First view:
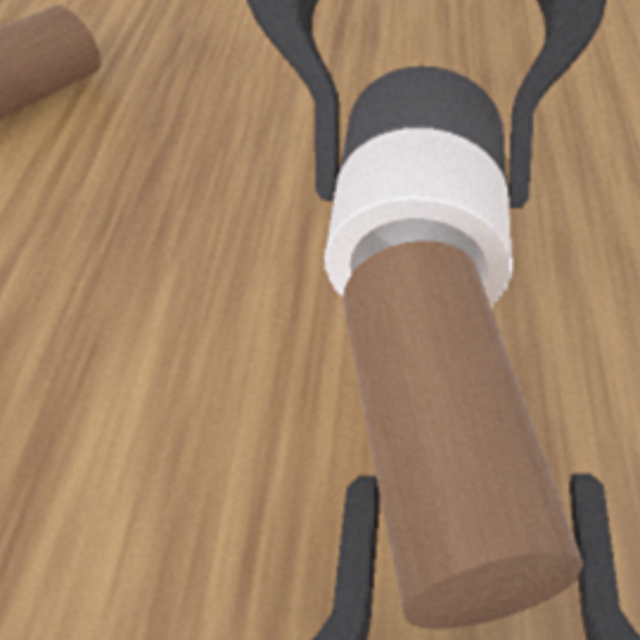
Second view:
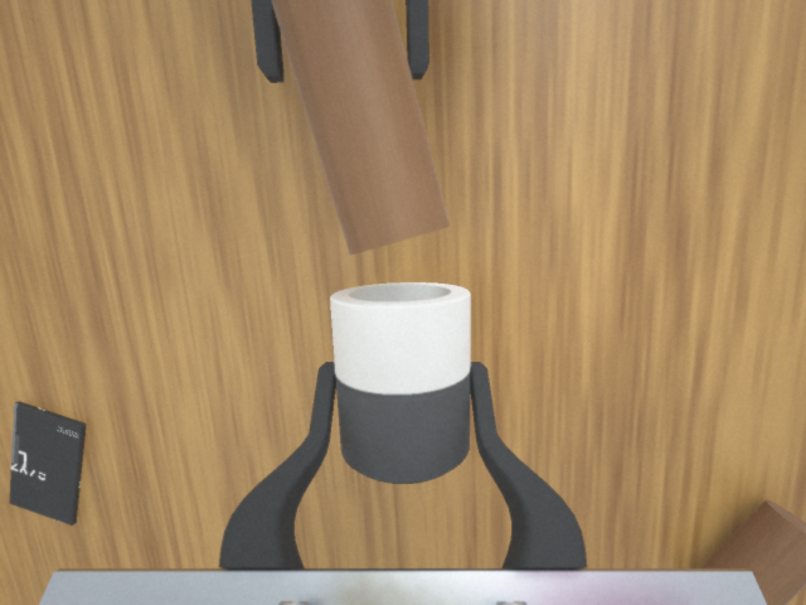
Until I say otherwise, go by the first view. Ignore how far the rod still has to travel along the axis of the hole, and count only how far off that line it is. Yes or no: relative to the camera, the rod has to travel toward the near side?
No
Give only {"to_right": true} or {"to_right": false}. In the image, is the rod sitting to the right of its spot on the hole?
{"to_right": false}
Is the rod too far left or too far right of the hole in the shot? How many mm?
Left, 1.0 mm
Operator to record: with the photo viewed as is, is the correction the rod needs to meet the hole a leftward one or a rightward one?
Rightward
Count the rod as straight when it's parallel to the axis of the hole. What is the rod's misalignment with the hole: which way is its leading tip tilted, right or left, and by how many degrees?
Left, 14 degrees
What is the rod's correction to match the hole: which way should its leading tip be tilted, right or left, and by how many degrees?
Right, 14 degrees
